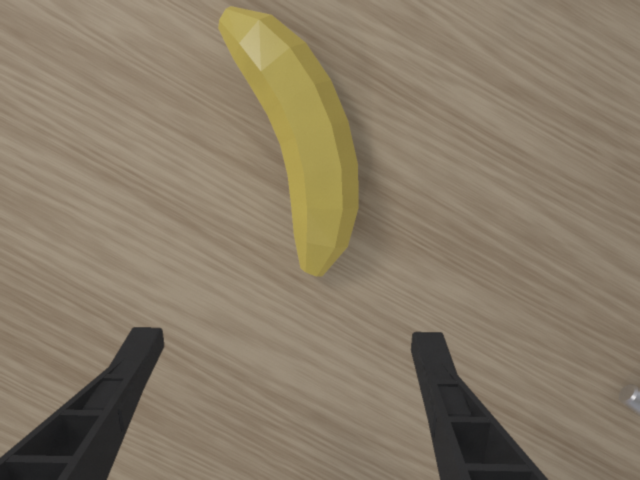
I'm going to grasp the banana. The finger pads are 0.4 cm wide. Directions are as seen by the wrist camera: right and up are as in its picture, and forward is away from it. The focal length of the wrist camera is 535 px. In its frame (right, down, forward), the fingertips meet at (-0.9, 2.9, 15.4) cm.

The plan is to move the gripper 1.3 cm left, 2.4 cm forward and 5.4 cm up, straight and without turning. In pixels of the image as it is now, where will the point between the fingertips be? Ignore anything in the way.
(252, 164)

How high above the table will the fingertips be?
3.6 cm

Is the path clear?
Yes
